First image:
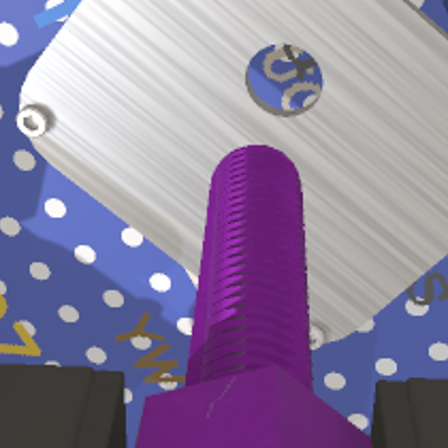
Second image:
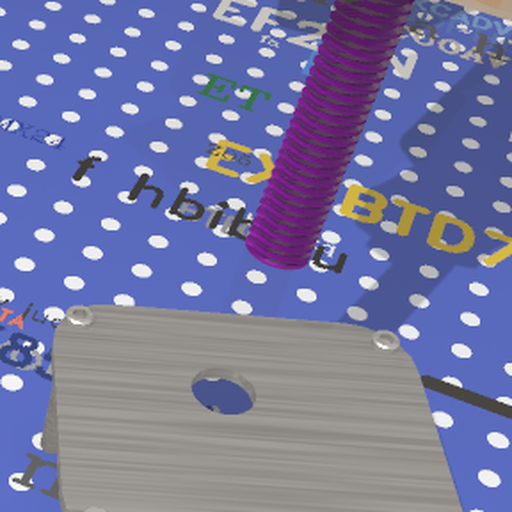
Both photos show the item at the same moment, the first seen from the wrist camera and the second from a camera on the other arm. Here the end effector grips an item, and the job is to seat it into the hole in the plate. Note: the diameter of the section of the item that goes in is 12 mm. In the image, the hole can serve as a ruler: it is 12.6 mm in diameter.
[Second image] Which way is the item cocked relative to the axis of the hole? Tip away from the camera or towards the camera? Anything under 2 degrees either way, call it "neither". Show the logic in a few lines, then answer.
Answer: Tip at (276, 252)
30 mm back along its center line: (336, 99)
If it were straight, that would be at (324, 110)
The difference has a component of 16.0 px away from the camera
At about 3.28 px/mm, that's 16.0 / 3.28 = 4.9 mm
Its rear end leans asin(4.9 / 30) = 9° that way, so its tip points towards the camera
So: towards
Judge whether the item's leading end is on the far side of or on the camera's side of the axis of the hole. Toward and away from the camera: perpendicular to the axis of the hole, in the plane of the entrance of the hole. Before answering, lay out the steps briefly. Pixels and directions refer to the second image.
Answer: The second image: tip at (276, 252), hole at (223, 390)
The first image: tip at (256, 184), hole at (283, 81)
Let g be the gap along the axis, d the offset away from the second image's camera, and s the offset to the right in the second image
s ≈ 1.0 mm
In the second image it looks 25.9 mm out along the axis: 0.73 g + 0.68 d = 25.9
In the first image it looks 13.7 mm out along the axis: 0.41 g - 0.7 d + 0.58 s = 13.7
Solving: g = 34.3 mm, d = 1.3 mm
So: far side
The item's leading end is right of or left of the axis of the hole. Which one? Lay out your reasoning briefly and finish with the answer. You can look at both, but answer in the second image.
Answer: Tip at (276, 252), hole at (223, 390)
Gap along the axis ≈ 34.2 mm
Pushed straight in, it lands at (230, 388)
Its miss has a component of 5.5 px right
Scale that way ≈ 5.29 px/mm
Offset = 5.5 / 5.29 = 1.0 mm
So: right
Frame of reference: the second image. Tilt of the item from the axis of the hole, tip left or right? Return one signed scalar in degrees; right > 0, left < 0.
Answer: -3
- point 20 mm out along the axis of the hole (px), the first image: (262, 135)
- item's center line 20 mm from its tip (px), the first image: (253, 263)
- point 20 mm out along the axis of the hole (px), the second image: (249, 314)
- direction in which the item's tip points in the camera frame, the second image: [-0.21, 0.79, 0.58]
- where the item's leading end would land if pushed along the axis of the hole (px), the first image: (294, 82)
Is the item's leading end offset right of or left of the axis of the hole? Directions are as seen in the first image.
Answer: right
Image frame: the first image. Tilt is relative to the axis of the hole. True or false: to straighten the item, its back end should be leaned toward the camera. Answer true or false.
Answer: false
